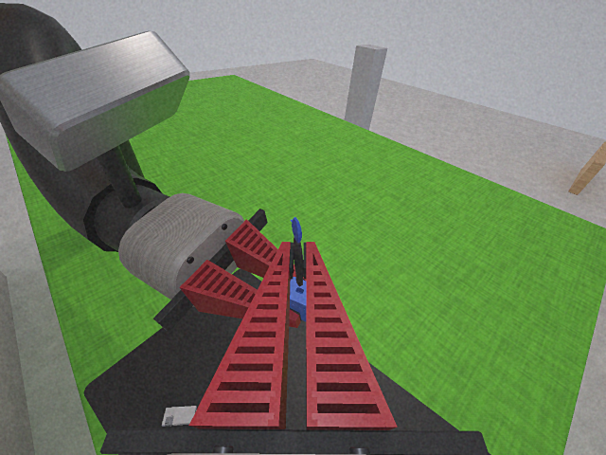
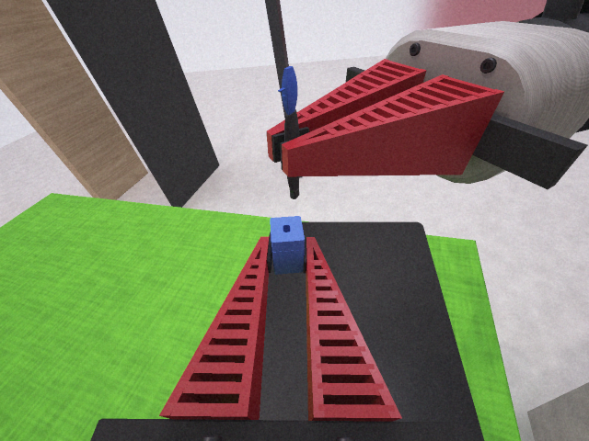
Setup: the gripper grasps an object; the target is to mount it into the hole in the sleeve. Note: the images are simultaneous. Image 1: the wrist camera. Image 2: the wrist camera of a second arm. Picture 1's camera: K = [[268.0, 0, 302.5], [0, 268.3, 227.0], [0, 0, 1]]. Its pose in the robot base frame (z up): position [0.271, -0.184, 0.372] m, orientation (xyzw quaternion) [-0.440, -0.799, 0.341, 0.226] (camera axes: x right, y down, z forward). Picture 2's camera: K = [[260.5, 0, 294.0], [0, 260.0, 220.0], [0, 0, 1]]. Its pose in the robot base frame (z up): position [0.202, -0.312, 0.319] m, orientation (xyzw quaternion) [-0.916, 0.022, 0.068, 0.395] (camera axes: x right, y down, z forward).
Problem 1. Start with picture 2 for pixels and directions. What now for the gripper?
Twist the object 38.4 degrees anticlockwise, as seen from its back end. Shift the object 4 mm to the left and 2 mm toward the viewer. Then push it straight in.
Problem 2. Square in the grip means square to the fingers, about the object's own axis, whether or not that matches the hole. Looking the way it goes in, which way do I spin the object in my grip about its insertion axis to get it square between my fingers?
Clockwise
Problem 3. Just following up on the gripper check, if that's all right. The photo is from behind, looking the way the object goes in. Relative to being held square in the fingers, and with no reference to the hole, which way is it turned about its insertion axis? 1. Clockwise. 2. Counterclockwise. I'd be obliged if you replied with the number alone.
2
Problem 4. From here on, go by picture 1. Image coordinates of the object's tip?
[299, 283]
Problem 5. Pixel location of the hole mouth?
[299, 290]
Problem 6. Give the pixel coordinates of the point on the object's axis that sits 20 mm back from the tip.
[298, 261]
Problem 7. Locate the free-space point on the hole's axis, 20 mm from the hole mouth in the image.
[299, 273]
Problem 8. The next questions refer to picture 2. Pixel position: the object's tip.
[294, 196]
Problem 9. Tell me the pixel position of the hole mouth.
[286, 228]
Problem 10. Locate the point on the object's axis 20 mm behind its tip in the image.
[292, 154]
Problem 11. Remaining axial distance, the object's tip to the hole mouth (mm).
17 mm
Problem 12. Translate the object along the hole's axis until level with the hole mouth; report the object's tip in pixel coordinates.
[294, 224]
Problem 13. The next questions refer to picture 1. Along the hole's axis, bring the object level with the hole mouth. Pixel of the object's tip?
[300, 297]
